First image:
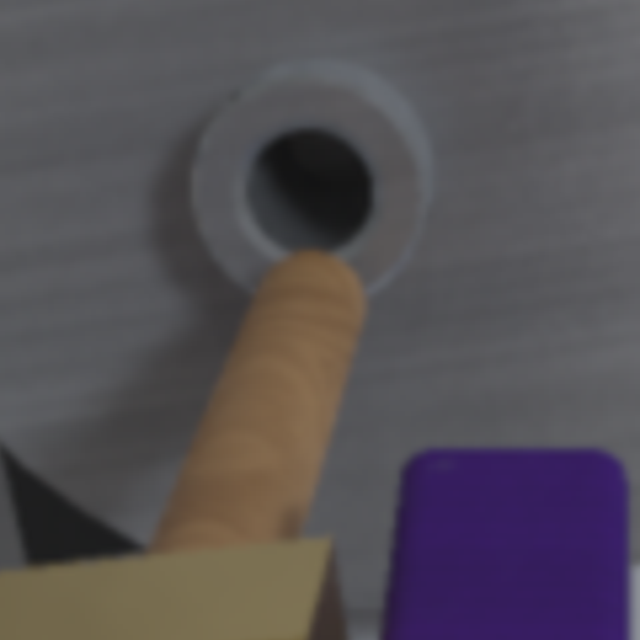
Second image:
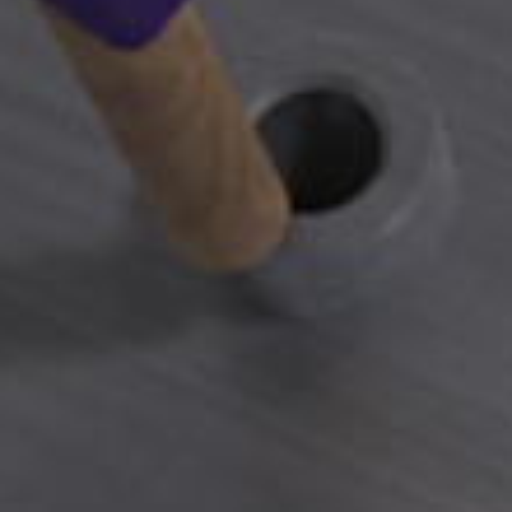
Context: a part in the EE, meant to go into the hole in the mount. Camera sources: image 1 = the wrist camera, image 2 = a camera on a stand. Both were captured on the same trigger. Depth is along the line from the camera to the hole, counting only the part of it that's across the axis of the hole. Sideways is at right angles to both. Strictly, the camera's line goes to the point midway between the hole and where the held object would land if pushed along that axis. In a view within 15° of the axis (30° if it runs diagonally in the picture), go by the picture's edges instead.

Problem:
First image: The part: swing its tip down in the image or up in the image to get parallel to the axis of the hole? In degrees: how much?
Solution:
Down, 2 degrees

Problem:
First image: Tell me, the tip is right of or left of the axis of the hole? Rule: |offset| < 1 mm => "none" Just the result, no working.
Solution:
none

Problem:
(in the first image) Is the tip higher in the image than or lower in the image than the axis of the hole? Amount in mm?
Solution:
Lower, 5.9 mm

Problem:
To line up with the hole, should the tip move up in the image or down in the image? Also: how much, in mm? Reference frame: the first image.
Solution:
Up, 5.9 mm

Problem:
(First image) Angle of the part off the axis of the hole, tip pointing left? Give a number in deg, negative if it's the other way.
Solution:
0
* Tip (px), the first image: [311, 304]
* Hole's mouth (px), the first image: [308, 194]
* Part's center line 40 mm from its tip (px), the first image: [227, 539]
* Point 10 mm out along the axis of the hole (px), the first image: [291, 228]
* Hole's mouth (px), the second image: [310, 145]
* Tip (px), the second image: [228, 216]
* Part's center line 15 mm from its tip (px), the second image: [155, 80]
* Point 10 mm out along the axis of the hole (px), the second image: [272, 48]
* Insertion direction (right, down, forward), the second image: [0.08, 0.57, 0.82]
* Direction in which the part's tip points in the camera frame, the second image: [0.10, 0.54, 0.83]
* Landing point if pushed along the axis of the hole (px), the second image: [235, 231]
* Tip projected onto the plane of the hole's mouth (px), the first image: [314, 297]
